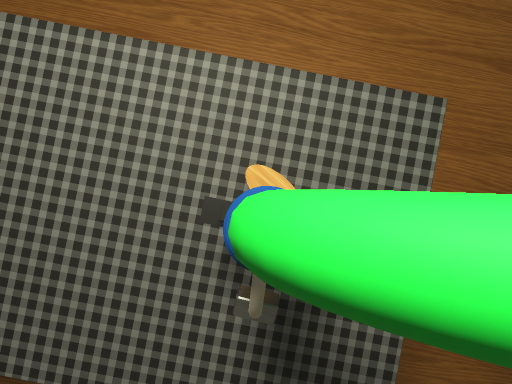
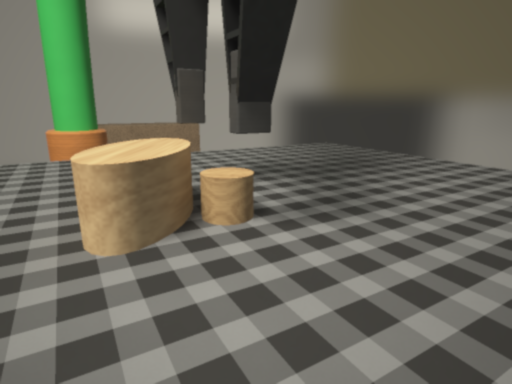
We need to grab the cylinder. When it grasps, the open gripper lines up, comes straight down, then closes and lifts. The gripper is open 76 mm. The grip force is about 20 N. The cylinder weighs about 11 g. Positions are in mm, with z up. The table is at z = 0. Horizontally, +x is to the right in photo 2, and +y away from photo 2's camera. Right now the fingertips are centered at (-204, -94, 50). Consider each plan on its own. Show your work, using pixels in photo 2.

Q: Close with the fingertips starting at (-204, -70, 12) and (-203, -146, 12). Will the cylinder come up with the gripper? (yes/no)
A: Open fingertips: (221, 181) and (206, 220)
Their height above the table: 12 mm
Way in: clear.
The fingers overlap it by 14 mm from their tips.
Width at the pads: 29 mm
Once gripped, the pads press on it head-on.
Weight: about 11 g
Center of mass: (227, 194), 7 mm horizontally from the middle of where it's gripped
The pads can hold that.
Answer: yes

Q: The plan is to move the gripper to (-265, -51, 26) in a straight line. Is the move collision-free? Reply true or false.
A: Path of the gripper's tip: (215, 126) to (139, 156)
Height above the table: 50 mm to 26 mm
After 35 mm, a finger hits the oval wooden block at (181, 149).
Answer: false

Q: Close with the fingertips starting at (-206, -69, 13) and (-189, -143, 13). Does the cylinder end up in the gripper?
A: Open fingertips: (218, 180) and (236, 217)
Their height above the table: 13 mm
Way in: clear.
The fingers overlap it by 13 mm from their tips.
Width at the pads: 29 mm
Once gripped, the pads press on it head-on.
Weight: about 11 g
Center of mass: (227, 194), 1 mm horizontally from the middle of where it's gripped
The pads can hold that.
Answer: Yes.

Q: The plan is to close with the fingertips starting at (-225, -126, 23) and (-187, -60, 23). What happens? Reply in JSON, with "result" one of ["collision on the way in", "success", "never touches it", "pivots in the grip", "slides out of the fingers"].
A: Open fingertips: (168, 186) and (246, 163)
Their height above the table: 23 mm
Way in: a finger hits the oval wooden block at (140, 154).
Answer: {"result": "collision on the way in"}

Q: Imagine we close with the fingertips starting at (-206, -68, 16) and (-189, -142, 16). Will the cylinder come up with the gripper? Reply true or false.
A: Open fingertips: (218, 175) and (237, 210)
Their height above the table: 16 mm
Way in: clear.
The fingers overlap it by 10 mm from their tips.
Width at the pads: 29 mm
Once gripped, the pads press on it head-on.
Weight: about 11 g
Center of mass: (227, 194), 1 mm horizontally from the middle of where it's gripped
The pads can hold that.
Answer: true
